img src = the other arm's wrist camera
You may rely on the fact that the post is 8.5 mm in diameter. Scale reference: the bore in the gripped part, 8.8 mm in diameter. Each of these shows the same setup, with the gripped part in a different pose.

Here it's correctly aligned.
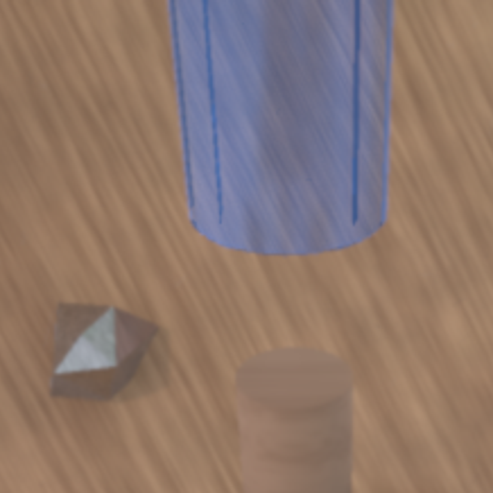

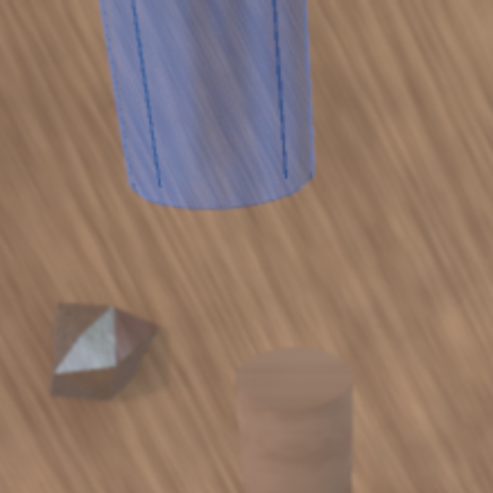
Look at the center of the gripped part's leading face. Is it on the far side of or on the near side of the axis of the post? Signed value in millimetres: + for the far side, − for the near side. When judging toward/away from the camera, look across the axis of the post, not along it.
6.2
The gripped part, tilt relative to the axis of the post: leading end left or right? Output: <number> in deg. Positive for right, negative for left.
2
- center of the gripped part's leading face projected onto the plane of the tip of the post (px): (234, 336)
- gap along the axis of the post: 12.1 mm

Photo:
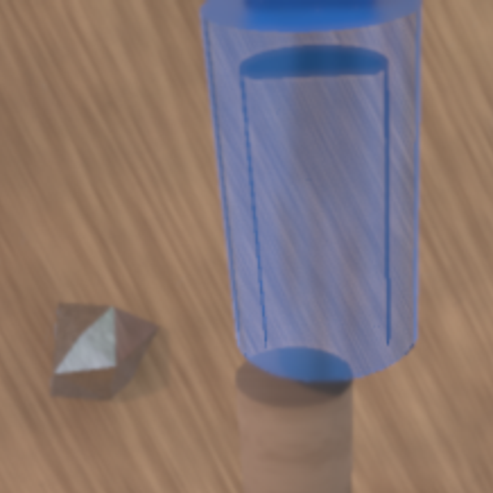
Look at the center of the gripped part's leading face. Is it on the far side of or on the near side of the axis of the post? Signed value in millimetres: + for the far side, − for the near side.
0.3
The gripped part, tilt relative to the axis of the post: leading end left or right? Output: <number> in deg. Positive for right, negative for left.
2
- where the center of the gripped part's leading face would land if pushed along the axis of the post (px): (327, 373)
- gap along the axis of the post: 2.9 mm

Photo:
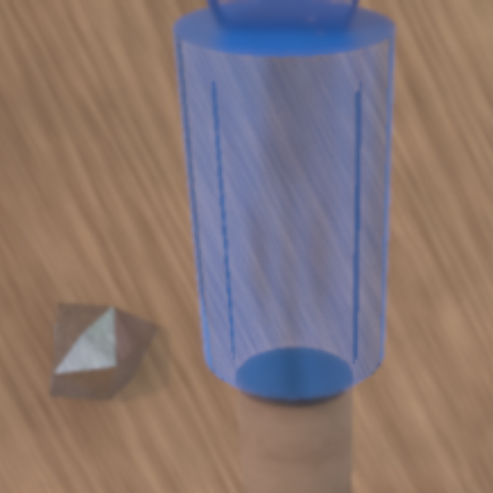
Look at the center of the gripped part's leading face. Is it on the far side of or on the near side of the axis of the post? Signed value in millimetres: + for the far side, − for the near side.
-0.1
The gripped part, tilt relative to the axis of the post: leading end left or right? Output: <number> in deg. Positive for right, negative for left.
0
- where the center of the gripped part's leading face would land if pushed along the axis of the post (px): (295, 376)
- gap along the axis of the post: 1.9 mm
